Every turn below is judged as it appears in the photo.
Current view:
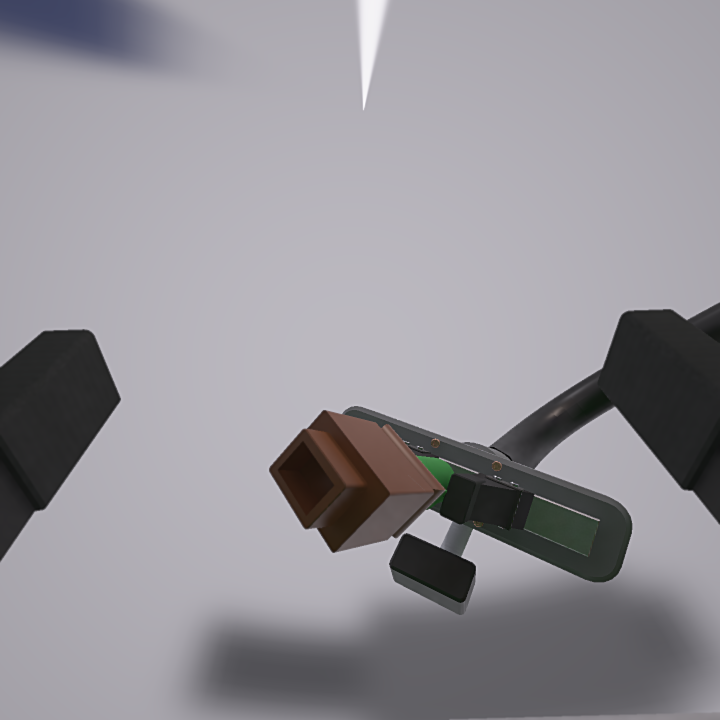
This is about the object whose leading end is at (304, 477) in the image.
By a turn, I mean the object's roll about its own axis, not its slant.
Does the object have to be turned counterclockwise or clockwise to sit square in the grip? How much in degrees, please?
26 deg counterclockwise
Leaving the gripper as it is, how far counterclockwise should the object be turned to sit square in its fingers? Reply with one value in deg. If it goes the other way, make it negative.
26
